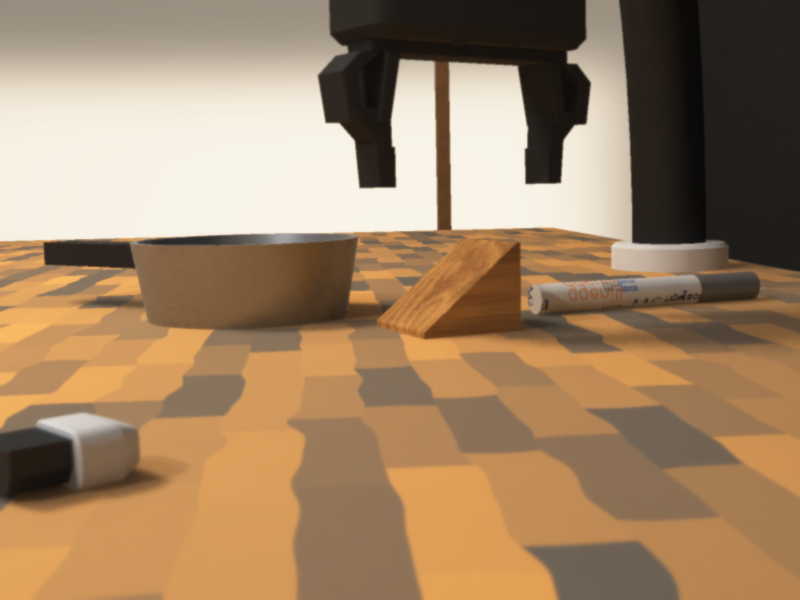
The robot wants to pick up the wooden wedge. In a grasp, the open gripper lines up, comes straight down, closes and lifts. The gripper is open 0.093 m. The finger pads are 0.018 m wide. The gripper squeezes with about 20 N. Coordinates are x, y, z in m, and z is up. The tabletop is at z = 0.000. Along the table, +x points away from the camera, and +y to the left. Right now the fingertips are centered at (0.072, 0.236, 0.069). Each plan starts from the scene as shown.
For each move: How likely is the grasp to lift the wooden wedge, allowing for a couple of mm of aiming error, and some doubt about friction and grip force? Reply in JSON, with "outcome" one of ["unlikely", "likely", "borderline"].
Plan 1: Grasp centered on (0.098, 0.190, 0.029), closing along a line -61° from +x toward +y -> {"outcome": "unlikely"}
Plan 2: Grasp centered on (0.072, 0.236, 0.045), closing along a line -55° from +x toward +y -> {"outcome": "unlikely"}
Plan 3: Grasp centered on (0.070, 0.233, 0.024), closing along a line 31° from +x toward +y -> {"outcome": "likely"}
